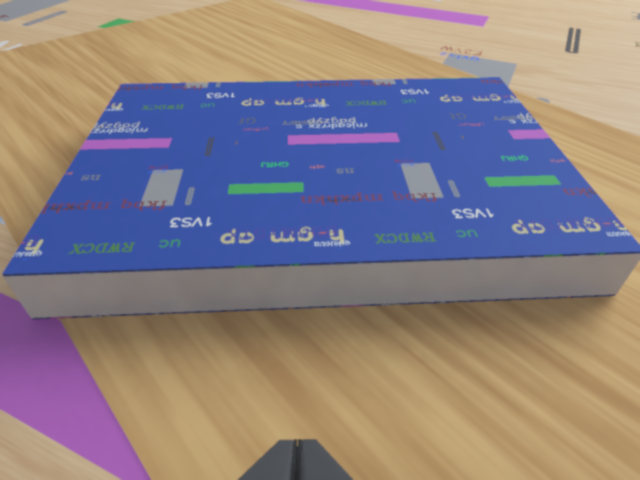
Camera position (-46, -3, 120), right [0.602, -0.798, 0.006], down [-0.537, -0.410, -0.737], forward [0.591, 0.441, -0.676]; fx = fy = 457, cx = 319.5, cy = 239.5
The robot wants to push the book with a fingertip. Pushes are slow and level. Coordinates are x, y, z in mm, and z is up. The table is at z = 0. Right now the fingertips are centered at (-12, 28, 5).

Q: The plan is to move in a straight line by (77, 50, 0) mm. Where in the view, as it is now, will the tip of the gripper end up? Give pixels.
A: (322, 219)

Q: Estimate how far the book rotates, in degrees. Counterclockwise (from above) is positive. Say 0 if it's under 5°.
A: 0
